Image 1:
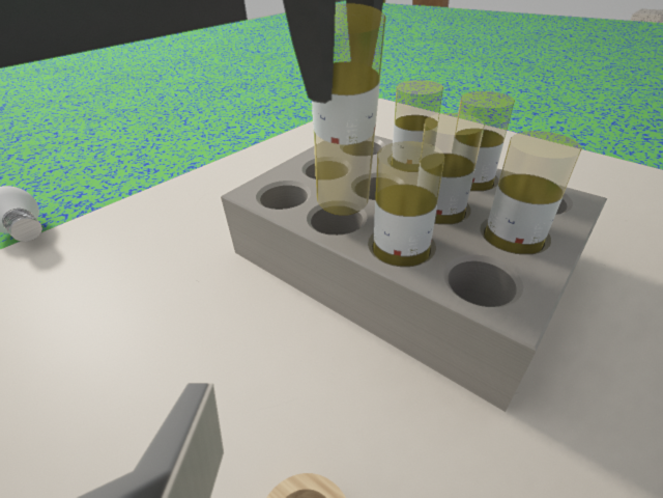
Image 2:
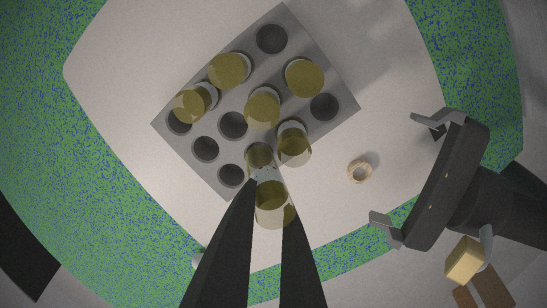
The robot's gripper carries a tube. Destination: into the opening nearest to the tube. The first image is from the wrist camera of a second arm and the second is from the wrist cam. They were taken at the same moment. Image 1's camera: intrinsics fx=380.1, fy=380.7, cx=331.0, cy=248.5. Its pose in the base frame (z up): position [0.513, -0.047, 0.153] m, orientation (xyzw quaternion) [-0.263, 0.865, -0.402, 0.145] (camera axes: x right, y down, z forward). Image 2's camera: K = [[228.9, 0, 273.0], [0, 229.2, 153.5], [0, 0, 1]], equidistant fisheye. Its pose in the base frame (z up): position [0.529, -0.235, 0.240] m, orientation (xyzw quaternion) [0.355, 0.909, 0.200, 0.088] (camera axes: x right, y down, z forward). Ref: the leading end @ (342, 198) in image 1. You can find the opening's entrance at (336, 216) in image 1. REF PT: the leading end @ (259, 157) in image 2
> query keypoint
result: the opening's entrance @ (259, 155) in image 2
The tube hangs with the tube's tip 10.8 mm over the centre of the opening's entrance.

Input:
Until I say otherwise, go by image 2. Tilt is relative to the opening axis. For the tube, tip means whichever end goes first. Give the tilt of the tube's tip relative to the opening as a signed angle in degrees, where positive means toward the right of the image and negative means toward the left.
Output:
-11°
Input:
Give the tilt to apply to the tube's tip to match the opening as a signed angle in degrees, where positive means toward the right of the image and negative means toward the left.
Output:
+11°
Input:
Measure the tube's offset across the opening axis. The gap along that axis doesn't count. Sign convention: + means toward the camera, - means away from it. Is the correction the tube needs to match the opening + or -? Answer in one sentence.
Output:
The correction is -.
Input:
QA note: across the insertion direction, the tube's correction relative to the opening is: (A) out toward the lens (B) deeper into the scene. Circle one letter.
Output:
B
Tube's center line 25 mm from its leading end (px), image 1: (343, 156)
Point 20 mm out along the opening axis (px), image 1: (335, 182)
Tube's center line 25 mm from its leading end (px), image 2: (263, 170)
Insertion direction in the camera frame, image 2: [0.02, -0.43, 0.90]
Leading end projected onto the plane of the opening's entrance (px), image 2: (260, 152)
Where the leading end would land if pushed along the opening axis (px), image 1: (343, 216)
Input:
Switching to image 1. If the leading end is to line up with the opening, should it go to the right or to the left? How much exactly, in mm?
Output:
3 mm left
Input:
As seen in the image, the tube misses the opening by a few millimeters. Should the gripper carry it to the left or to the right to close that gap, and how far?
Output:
To the left, 3 mm
